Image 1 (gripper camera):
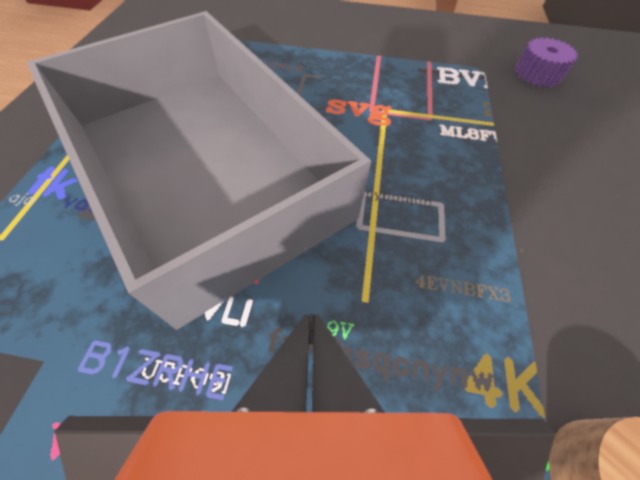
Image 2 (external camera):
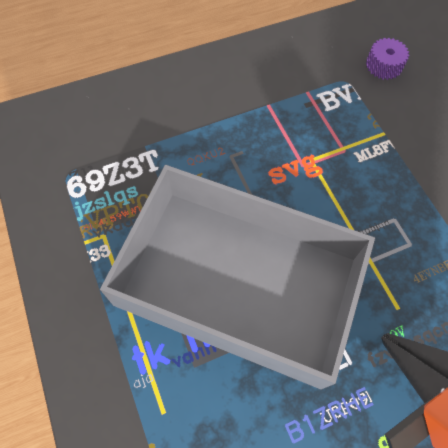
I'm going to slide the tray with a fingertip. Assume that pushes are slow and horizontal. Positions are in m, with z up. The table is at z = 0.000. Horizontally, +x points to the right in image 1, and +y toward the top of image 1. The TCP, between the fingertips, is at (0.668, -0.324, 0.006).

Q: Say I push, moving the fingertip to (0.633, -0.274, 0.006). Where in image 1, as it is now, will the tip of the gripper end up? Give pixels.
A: (254, 237)

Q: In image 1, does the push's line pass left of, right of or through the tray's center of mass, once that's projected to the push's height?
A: Through it

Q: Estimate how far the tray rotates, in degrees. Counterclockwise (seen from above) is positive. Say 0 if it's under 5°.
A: 0
